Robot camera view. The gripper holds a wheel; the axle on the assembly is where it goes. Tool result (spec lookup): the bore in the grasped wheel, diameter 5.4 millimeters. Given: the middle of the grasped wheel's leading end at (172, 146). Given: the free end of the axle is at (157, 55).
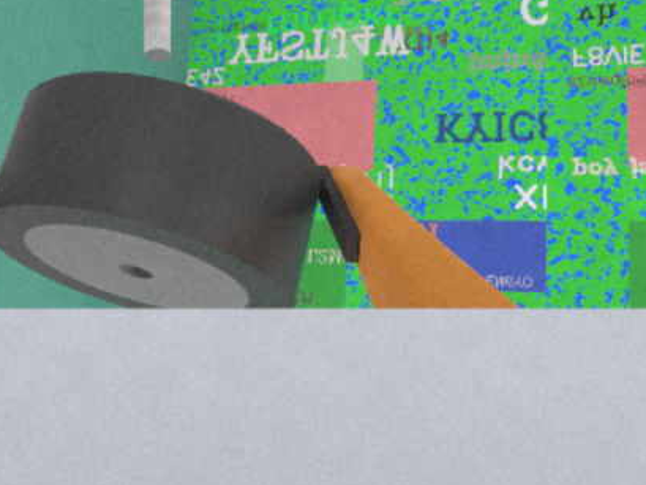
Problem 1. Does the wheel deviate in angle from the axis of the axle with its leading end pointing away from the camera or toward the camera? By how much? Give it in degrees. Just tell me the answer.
Toward, 3°

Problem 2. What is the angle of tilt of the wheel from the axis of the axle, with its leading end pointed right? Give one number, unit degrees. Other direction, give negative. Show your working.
Leading end at (172, 146)
20 mm back along its center line: (136, 268)
If it were straight, that would be at (172, 270)
The difference has a component of 36.5 px left
At about 6.87 px/mm, that's 36.5 / 6.87 = 5.3 mm
Its tail end leans asin(5.3 / 20) = 15° that way, so its leading end points right
Answer: 15

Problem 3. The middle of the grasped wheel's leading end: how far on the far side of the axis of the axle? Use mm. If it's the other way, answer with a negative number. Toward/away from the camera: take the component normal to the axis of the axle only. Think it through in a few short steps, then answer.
Leading end at (172, 146), axle at (157, 55)
Gap along the axis ≈ 17.2 mm
Pushed straight on, it lands at (171, 49)
Its miss has a component of 5.5 px toward the camera
Scale that way ≈ 3.22 px/mm
Offset = 5.5 / 3.22 = 1.7 mm
Answer: -1.7

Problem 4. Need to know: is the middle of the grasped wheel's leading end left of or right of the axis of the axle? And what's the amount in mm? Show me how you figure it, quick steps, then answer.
Leading end at (172, 146), axle at (157, 55)
Gap along the axis ≈ 17.2 mm
Pushed straight on, it lands at (171, 49)
Its miss has a component of 13.8 px right
Scale that way ≈ 6.23 px/mm
Offset = 13.8 / 6.23 = 2.2 mm
Answer: Right, 2.2 mm
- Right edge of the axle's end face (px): (170, 55)
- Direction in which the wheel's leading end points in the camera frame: [0.27, -0.89, 0.37]
